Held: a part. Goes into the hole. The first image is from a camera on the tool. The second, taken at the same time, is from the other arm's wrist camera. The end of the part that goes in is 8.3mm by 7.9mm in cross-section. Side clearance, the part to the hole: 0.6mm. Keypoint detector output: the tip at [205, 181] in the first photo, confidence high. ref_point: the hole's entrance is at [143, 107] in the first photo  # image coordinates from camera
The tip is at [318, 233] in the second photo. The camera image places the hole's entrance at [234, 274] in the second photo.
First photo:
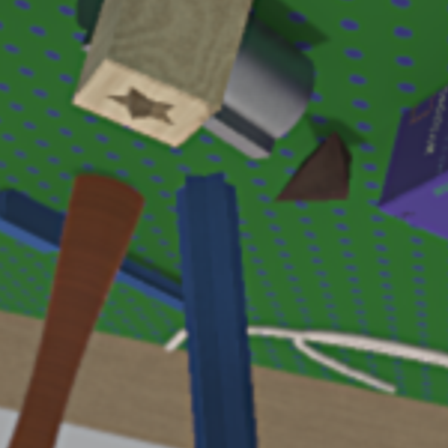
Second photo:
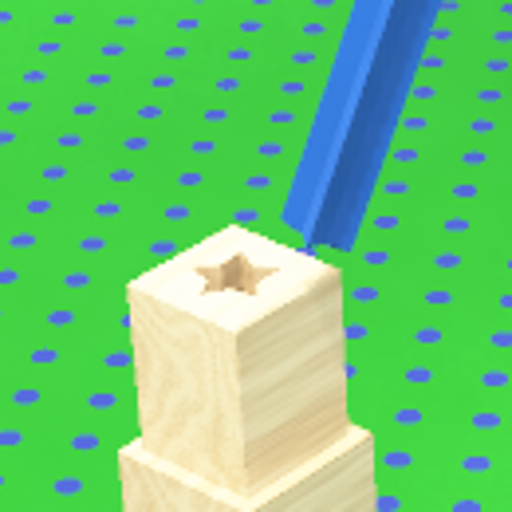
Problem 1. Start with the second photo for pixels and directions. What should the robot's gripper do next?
Swing the part's back end 18.9 deg left and 5.6 deg away from the camera, pivoting on its tip. Twist it 23.4 deg clockwise, as seen from its back end. Shift the part 9.4 mm left and 5.5 mm away from the camera. Then push it straight in.
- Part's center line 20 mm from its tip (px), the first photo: [216, 321]
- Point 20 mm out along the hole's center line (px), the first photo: [102, 242]
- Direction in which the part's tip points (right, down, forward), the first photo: [-0.08, -0.97, 0.23]
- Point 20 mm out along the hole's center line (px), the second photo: [222, 108]
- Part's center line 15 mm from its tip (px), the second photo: [359, 117]
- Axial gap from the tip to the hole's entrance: 7.6 mm
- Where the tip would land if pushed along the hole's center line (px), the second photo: [321, 295]
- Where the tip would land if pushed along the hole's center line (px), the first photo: [219, 131]
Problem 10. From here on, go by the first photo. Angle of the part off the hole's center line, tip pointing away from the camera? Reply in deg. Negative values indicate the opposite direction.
5.3
